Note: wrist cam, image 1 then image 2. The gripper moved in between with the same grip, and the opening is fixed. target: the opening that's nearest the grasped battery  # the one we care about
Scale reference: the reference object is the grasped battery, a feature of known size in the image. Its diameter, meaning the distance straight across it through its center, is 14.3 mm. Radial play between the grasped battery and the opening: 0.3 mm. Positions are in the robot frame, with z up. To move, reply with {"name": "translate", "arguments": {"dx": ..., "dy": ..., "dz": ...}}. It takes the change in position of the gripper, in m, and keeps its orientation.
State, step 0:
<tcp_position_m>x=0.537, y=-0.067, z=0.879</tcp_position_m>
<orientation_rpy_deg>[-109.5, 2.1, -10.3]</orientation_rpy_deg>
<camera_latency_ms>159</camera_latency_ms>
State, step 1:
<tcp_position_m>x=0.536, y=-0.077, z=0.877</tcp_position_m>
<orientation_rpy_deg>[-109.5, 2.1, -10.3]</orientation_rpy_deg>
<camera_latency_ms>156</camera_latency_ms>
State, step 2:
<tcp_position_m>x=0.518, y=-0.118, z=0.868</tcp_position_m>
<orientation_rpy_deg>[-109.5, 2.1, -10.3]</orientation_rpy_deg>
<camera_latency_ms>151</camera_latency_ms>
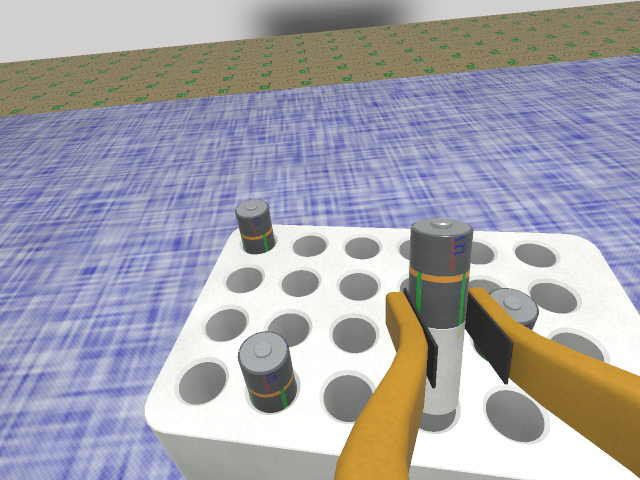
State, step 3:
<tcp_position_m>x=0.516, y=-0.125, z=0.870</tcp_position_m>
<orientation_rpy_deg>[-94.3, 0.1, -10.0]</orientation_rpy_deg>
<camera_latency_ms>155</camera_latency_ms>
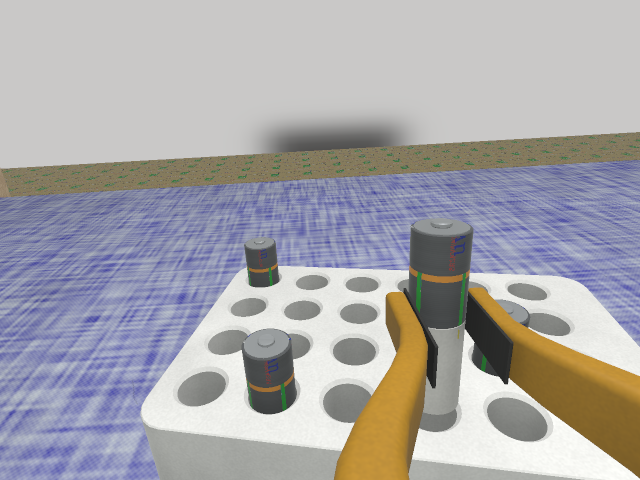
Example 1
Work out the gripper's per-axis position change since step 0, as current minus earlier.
x=-0.021, y=-0.058, z=-0.009
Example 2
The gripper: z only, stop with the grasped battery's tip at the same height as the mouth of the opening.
{"name": "translate", "arguments": {"dx": 0.000, "dy": 0.000, "dz": -0.004}}
